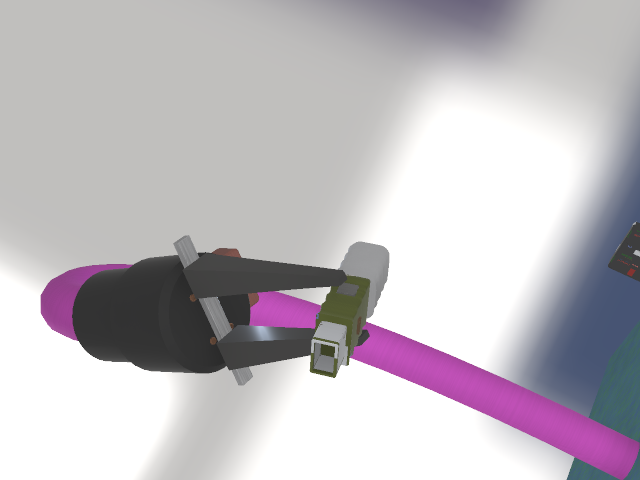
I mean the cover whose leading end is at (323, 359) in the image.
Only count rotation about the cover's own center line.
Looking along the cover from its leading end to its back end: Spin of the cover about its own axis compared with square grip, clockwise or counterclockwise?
Clockwise
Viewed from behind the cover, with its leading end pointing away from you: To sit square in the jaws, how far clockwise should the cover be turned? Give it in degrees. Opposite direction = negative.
26
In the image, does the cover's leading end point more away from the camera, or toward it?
Toward
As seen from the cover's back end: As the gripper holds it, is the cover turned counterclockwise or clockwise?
Counterclockwise
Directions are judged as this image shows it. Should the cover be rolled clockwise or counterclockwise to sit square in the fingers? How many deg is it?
Counterclockwise, 26°
